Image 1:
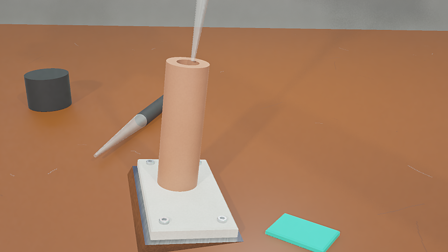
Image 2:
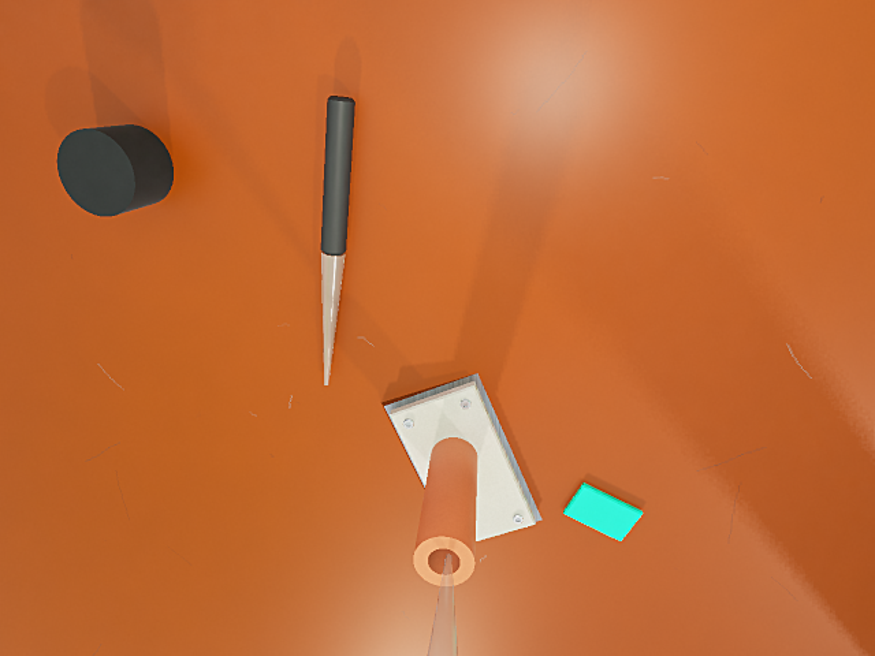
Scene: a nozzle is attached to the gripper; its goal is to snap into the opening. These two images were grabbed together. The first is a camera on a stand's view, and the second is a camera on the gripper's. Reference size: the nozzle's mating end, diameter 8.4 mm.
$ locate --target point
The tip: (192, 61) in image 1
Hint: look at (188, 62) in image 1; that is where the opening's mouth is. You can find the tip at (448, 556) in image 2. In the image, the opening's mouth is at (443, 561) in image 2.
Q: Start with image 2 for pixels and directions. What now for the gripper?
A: Tilt the nozzle's tail end 11° to the far side, pivoting on its tip. Move the nozzle 1 mm left and 2 mm to the far side. Then guide it straight in.
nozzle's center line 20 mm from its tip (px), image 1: (200, 13)
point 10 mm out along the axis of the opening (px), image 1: (190, 38)
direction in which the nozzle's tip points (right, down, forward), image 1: [-0.17, 0.97, 0.16]
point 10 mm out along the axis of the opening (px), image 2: (441, 587)
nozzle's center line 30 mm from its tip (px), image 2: (444, 623)
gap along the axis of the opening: 0 mm
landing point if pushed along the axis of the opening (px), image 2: (448, 555)
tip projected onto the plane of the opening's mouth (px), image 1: (192, 61)
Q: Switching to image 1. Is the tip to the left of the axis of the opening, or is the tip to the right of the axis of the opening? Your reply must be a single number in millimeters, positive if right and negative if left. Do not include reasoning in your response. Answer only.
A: 2
